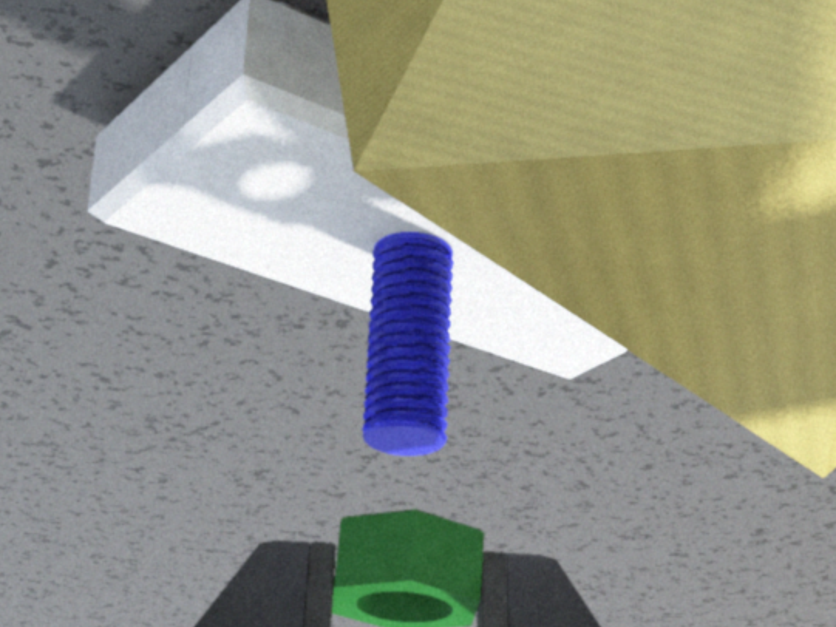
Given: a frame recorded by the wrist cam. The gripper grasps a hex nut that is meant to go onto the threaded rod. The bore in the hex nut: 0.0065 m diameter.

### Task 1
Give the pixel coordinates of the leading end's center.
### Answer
[410, 536]
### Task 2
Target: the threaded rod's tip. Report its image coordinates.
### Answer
[404, 441]
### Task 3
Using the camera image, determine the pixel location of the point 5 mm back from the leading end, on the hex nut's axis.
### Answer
[404, 605]
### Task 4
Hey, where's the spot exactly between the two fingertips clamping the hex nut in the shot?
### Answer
[407, 564]
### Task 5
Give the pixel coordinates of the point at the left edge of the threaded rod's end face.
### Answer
[362, 439]
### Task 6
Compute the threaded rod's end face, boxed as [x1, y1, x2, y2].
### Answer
[362, 425, 445, 456]
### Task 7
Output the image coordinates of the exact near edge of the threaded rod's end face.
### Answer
[404, 425]
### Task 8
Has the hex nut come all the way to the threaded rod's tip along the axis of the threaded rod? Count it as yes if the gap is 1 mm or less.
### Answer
No
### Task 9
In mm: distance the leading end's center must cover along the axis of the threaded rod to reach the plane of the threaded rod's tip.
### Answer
7 mm
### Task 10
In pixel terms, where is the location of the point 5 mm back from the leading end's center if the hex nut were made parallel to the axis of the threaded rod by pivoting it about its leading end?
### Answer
[406, 606]
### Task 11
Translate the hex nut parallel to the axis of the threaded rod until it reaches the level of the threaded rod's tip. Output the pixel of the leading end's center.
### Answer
[414, 442]
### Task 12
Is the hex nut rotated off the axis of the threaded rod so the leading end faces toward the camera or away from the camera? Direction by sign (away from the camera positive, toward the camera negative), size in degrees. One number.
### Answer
2
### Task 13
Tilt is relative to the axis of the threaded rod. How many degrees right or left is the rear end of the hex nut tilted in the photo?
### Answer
2° left.
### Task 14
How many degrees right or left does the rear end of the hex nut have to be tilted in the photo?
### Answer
2° right.
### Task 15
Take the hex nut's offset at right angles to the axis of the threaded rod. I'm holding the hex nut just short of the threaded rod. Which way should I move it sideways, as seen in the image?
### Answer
Left.
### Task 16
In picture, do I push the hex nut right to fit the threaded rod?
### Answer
No
